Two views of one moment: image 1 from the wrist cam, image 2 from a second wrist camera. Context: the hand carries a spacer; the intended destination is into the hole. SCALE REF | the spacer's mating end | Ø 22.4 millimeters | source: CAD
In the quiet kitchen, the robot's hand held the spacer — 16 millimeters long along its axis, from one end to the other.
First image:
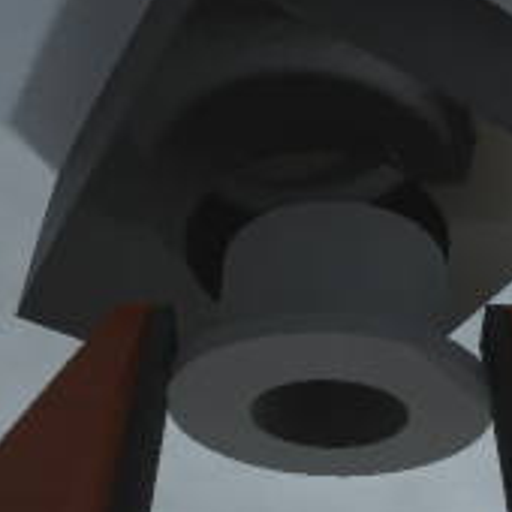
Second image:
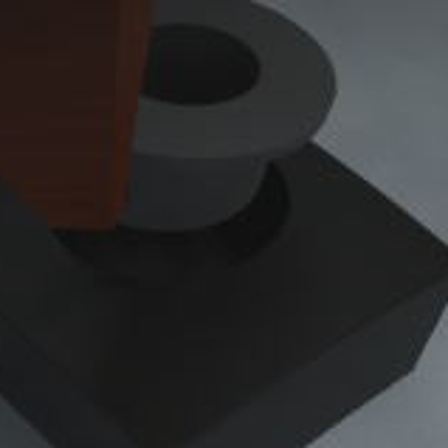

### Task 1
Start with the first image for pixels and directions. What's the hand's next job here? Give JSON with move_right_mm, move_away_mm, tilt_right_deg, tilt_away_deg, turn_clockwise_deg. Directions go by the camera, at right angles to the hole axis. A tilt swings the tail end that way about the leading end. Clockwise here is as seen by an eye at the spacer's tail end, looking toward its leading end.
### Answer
{"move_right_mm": -1.9, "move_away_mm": 1.2, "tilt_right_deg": 2, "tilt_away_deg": -7, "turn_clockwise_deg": 0}
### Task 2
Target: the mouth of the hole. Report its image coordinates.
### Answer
[316, 252]
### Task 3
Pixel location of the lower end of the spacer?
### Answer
[334, 271]
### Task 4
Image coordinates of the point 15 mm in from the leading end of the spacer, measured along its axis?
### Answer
[329, 404]
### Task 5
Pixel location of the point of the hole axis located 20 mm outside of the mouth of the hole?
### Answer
[315, 413]
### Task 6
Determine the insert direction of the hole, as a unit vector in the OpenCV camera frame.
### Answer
[0.00, -0.77, 0.64]
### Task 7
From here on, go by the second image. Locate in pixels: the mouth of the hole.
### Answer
[168, 195]
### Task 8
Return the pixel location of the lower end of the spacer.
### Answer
[164, 162]
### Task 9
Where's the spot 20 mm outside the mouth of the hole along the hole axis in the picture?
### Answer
[173, 65]
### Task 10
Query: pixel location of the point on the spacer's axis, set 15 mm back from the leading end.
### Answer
[184, 71]
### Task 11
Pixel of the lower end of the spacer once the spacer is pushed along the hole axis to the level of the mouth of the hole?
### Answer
[164, 183]
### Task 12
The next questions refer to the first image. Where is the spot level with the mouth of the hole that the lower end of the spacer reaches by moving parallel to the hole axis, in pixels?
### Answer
[334, 245]
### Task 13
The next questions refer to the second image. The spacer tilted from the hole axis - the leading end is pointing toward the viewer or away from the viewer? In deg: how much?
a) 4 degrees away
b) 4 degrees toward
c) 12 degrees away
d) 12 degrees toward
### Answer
a
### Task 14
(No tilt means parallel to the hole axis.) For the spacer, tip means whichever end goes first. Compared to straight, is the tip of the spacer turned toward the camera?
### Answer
No
